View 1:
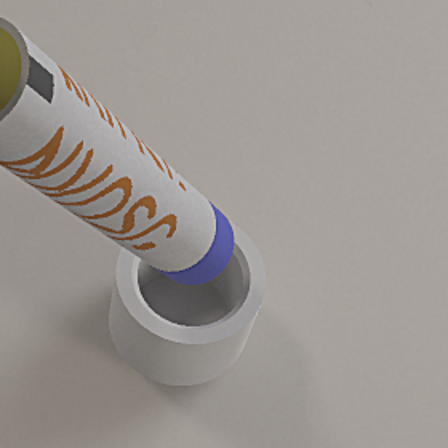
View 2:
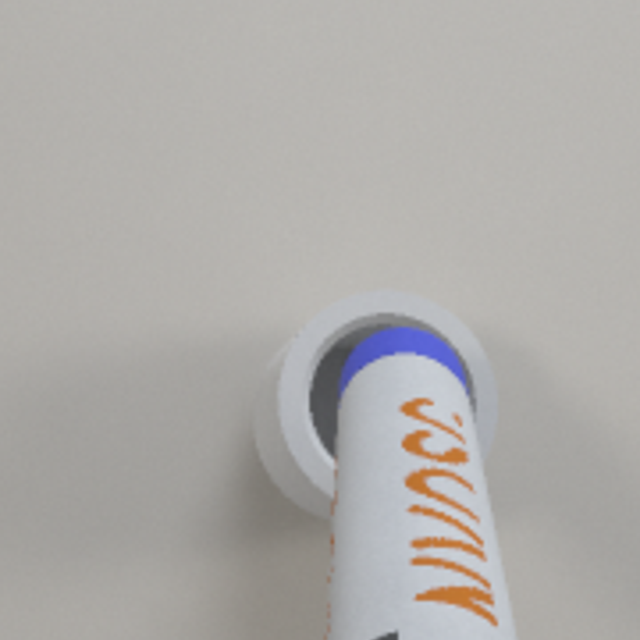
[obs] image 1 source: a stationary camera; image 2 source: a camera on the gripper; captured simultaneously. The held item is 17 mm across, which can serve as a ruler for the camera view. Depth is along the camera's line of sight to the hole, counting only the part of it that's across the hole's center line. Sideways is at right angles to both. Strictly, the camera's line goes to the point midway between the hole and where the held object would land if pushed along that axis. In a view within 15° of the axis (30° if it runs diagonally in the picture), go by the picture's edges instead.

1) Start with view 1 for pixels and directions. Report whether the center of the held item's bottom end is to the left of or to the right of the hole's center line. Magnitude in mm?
Left, 1 mm
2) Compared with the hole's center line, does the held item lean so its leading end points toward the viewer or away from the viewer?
Away
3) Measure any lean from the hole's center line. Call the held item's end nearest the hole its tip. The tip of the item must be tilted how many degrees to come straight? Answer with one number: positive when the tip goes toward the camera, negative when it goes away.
+20°
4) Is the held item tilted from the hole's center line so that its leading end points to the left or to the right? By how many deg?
Right, 22°
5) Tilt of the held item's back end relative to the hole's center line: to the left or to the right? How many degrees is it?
Left, 22°
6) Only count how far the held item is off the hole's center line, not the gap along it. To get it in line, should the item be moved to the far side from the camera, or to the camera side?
To the camera side, 1 mm.
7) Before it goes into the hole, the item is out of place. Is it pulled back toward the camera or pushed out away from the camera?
Pushed out
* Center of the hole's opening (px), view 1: x=191, y=275
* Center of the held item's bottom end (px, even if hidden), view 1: x=196, y=246
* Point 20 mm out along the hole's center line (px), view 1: x=203, y=228
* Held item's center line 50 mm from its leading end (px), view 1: x=101, y=172
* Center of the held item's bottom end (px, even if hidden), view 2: x=402, y=385
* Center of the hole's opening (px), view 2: x=390, y=401
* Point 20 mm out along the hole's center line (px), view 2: x=427, y=381
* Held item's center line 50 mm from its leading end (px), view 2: x=413, y=535
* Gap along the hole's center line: 11 mm
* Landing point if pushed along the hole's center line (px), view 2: x=383, y=396
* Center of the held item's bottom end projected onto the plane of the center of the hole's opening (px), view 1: x=189, y=270
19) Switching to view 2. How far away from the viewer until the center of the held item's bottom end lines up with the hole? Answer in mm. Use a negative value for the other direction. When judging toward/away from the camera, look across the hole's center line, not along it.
0
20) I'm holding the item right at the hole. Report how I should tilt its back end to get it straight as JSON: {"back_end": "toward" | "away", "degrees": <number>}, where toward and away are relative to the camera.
{"back_end": "away", "degrees": 25}
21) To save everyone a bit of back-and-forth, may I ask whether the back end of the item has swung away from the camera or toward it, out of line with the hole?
Toward
